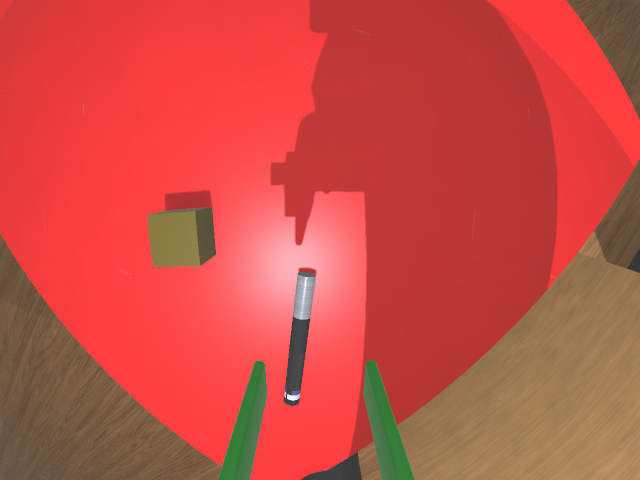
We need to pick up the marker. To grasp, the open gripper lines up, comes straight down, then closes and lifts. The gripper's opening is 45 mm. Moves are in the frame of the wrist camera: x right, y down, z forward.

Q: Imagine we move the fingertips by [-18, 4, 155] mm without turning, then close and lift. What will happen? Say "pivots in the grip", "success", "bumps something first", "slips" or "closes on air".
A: success

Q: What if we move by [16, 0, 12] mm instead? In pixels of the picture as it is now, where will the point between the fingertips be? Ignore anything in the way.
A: [347, 369]

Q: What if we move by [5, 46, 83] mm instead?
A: [324, 388]

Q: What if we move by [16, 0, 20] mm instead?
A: [347, 364]

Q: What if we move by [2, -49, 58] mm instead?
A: [320, 264]
